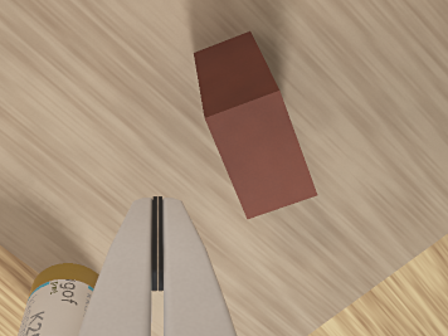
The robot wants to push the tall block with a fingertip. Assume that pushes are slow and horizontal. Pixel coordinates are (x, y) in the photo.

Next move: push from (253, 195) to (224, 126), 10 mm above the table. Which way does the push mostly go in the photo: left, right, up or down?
up

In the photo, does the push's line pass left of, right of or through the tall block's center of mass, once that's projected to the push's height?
Left of it

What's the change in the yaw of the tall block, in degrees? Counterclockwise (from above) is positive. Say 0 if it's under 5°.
-13
